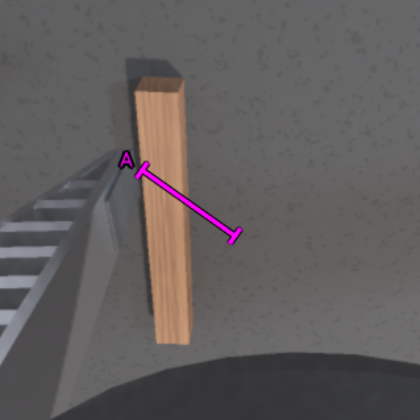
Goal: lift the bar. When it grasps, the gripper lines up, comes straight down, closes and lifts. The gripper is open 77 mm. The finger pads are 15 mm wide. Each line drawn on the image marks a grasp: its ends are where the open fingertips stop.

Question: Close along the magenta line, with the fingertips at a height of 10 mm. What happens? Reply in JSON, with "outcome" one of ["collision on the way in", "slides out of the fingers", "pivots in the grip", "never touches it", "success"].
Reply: {"outcome": "collision on the way in"}
